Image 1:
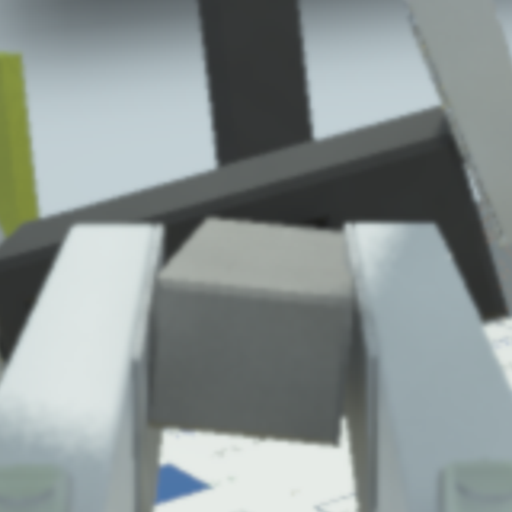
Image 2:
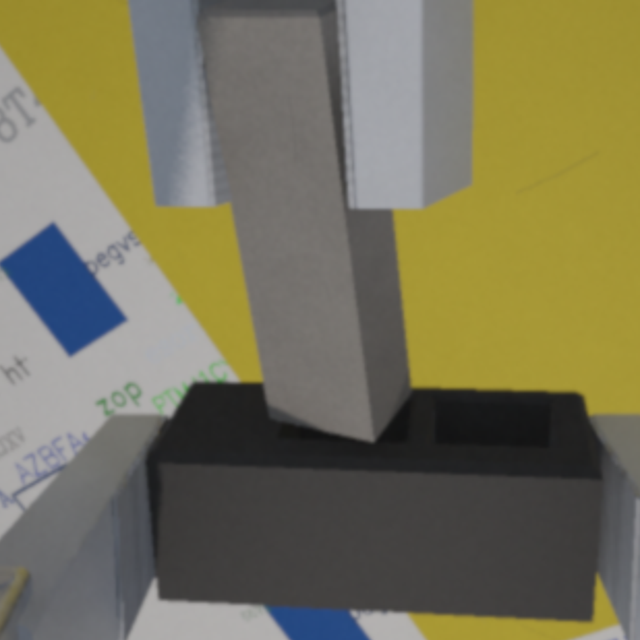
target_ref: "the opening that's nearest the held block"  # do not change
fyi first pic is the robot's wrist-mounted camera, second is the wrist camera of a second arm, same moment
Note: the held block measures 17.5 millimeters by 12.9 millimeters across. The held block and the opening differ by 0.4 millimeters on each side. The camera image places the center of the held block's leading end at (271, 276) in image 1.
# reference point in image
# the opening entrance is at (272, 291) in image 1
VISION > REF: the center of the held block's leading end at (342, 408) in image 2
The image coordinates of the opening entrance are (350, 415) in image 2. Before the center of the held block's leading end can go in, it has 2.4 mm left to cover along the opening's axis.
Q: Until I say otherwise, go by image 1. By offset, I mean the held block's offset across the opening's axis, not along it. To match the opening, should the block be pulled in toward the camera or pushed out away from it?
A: Pushed out
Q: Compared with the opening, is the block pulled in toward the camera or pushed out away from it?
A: Pulled in
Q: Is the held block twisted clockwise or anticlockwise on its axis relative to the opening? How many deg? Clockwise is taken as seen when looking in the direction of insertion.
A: Clockwise, 22°
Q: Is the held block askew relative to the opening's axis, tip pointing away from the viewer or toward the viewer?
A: Away
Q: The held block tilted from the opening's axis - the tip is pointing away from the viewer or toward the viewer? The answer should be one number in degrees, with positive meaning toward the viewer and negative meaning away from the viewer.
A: -8
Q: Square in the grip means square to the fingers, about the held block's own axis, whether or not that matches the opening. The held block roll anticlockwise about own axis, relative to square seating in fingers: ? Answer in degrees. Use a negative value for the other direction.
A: -6
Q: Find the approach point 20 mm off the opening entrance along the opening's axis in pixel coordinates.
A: (259, 338)
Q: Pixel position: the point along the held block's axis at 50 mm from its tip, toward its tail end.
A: (253, 341)
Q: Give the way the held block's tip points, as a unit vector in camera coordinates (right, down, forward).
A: [0.04, 0.10, 0.99]
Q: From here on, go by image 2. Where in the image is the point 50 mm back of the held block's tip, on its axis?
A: (296, 89)
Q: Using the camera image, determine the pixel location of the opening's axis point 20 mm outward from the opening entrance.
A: (346, 295)
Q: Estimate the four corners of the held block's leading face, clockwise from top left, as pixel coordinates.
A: (315, 379), (406, 397), (372, 441), (277, 420)
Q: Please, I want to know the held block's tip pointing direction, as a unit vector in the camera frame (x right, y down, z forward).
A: [0.10, 0.89, 0.44]
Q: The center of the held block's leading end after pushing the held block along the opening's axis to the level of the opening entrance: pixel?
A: (342, 423)
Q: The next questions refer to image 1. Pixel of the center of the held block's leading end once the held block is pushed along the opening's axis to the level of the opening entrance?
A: (272, 271)
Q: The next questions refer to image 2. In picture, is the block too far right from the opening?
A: No
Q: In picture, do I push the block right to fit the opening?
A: Yes
